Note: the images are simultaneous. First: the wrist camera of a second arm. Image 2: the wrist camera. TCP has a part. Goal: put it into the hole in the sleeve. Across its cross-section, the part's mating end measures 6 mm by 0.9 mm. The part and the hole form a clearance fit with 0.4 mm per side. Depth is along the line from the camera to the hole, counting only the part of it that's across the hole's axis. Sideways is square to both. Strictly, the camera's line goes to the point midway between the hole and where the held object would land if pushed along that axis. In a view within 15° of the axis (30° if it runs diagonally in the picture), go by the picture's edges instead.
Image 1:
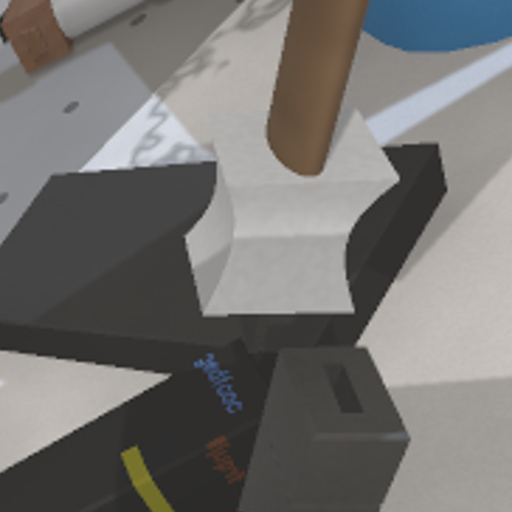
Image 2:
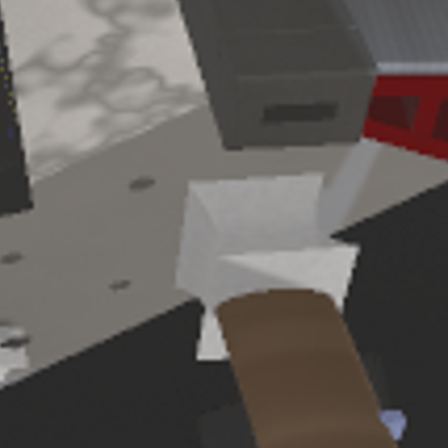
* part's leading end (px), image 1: (247, 338)
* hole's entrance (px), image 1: (342, 387)
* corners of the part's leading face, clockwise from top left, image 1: (239, 324), (247, 323), (256, 354), (248, 354)
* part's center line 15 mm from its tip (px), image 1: (286, 177)
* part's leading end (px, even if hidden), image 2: (230, 189)
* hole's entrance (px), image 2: (300, 113)
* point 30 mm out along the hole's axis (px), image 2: (384, 323)
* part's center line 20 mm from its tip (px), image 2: (281, 323)
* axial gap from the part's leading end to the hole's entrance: 1.3 mm
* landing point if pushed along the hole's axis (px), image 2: (228, 182)
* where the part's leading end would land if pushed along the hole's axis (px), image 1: (245, 350)

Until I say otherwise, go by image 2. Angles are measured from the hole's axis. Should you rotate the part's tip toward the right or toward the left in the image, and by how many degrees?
Toward the right, 2°

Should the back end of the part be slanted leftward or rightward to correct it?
It should be slanted leftward.

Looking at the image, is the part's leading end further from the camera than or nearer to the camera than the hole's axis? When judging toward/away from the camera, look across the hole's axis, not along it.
further

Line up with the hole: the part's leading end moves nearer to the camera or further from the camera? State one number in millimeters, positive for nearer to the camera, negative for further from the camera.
4.1
